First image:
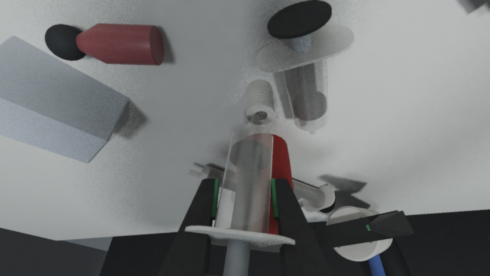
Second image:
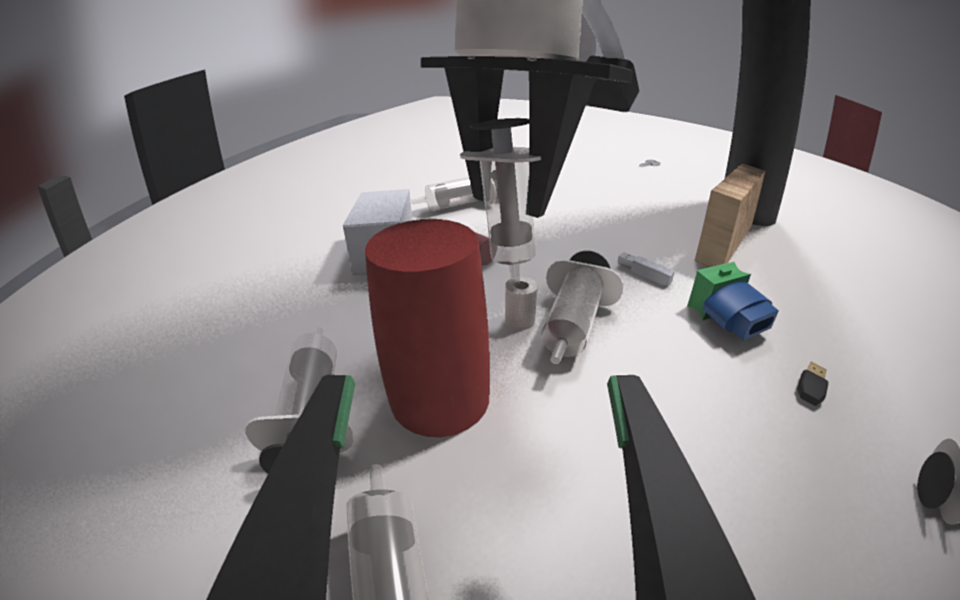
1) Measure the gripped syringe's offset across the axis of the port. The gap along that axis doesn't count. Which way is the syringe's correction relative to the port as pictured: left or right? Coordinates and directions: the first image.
Right
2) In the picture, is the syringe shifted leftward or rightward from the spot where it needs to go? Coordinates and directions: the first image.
It's shifted leftward.
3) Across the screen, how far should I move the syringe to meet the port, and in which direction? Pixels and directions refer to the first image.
4 mm to the right
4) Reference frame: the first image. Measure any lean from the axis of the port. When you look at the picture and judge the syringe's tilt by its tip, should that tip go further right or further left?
The tip should go further left.
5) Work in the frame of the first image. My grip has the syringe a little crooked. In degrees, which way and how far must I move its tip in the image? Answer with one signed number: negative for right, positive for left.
7°
